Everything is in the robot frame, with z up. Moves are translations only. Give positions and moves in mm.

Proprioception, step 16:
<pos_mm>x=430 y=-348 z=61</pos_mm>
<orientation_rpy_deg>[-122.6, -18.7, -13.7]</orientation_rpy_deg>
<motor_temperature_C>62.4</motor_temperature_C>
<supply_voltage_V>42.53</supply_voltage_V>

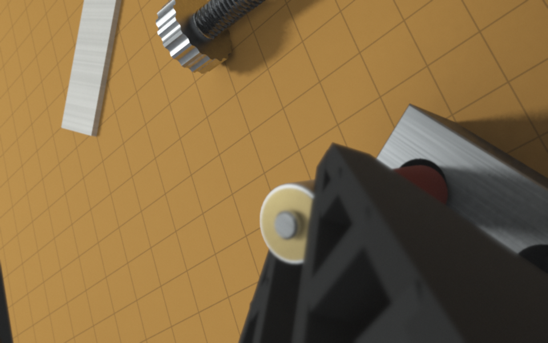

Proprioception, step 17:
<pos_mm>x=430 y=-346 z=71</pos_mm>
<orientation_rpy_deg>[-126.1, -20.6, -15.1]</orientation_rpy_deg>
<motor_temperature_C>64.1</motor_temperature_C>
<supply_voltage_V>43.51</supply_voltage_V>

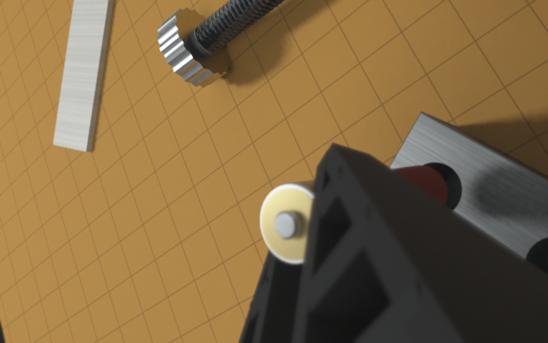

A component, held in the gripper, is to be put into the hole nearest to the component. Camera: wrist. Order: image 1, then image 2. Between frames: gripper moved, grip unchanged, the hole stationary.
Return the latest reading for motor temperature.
64.1 C

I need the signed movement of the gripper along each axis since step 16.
x=0 y=2 z=10
